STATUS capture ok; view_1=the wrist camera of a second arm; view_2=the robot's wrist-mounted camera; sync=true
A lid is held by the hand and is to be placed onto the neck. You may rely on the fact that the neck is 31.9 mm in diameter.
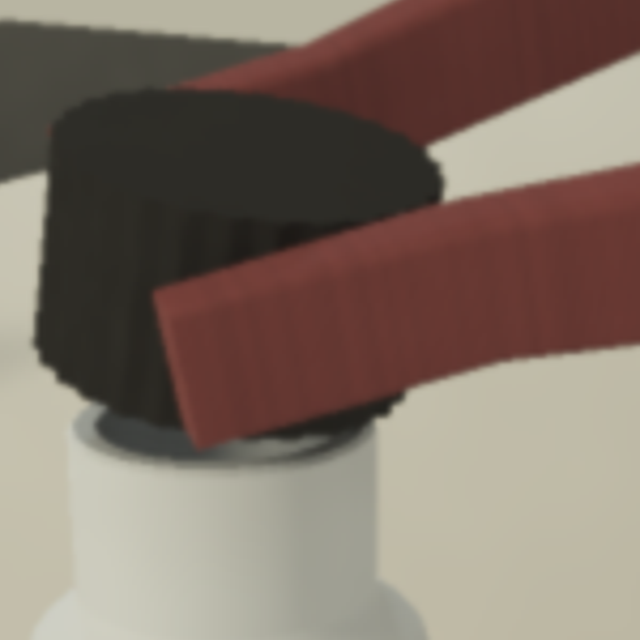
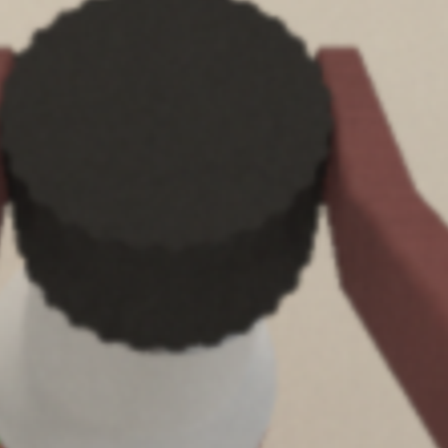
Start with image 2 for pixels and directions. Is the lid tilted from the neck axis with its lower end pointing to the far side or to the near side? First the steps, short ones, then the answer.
If it were straight, the lid would be seen about 41° from end-on
It's seen about 34° from end-on
Its back end leans 41 - 34 = 7° to the near side, so its lower end points to the far side
Answer: Far side

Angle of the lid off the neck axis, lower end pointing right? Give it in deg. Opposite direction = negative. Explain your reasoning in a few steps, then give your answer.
Lower end at (165, 211)
20 mm back along its center line: (165, 113)
If it were straight, that would be at (193, 100)
The difference has a component of 24.1 px left
At about 8.6 px/mm, that's 24.1 / 8.6 = 2.8 mm
Its back end leans asin(2.8 / 20) = 8° that way, so its lower end points right
Answer: 8
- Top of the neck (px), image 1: (221, 419)
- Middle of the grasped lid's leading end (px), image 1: (221, 356)
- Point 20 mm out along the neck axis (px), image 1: (215, 228)
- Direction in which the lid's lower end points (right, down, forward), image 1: [-0.11, 0.87, 0.47]
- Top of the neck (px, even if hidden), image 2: (159, 245)
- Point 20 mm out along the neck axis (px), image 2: (186, 139)
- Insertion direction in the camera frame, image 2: [-0.17, 0.79, 0.59]
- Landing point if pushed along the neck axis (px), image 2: (156, 246)
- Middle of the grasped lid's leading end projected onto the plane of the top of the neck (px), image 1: (223, 420)

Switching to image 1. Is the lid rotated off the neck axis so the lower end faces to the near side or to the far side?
Far side

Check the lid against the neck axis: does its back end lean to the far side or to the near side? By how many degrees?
7 deg to the near side
